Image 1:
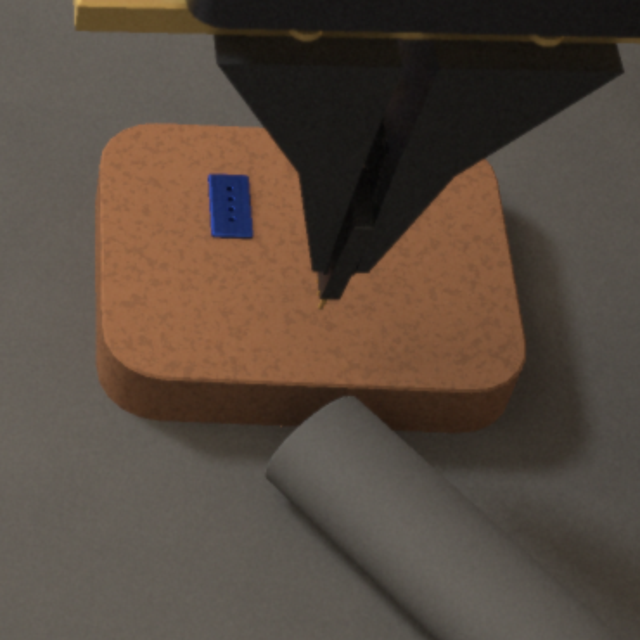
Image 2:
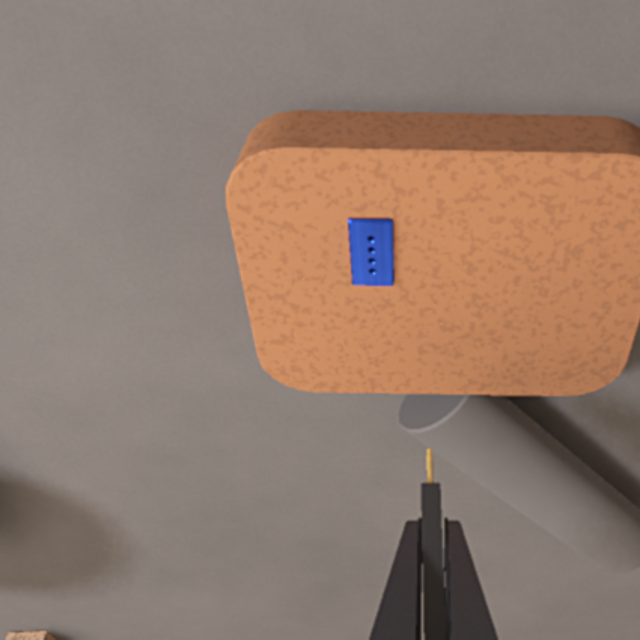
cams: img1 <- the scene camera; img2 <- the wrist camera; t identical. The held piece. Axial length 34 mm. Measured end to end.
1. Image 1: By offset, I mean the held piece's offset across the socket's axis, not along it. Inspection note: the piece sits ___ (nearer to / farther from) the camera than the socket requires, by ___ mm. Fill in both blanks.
Nearer to, 30.6 mm
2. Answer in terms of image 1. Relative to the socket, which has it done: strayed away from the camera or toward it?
toward
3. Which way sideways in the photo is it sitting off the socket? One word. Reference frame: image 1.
right
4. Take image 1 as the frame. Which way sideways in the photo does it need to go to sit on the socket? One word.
left
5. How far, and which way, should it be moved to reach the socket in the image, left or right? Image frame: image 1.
19.1 mm left
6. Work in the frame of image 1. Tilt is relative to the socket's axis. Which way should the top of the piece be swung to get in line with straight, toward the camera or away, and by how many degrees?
Away from the camera, 11°
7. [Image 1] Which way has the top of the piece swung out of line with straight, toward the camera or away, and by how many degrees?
Toward the camera, 11°
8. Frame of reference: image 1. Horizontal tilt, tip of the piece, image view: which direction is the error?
Left
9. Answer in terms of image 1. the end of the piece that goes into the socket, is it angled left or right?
left
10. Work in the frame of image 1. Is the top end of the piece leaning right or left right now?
Right
